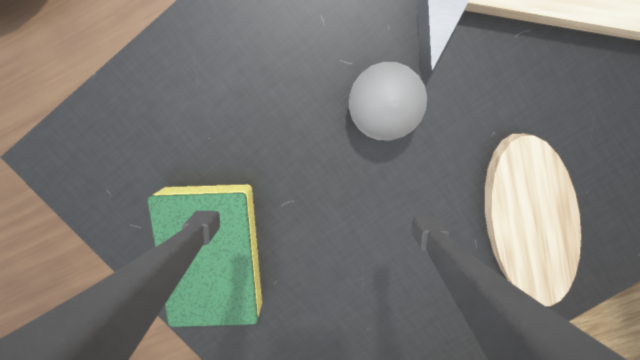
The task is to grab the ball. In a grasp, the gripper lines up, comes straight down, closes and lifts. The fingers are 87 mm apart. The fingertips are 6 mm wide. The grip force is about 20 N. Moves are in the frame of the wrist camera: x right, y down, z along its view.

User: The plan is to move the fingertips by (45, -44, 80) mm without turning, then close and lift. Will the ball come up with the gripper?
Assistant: No.

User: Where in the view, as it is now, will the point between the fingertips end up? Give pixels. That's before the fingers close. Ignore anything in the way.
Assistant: (382, 143)

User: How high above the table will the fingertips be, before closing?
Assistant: 26 mm

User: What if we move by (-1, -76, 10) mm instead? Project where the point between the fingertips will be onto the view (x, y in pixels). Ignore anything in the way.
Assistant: (315, 63)

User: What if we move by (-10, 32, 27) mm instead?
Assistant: (297, 276)

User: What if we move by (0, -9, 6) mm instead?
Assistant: (316, 202)
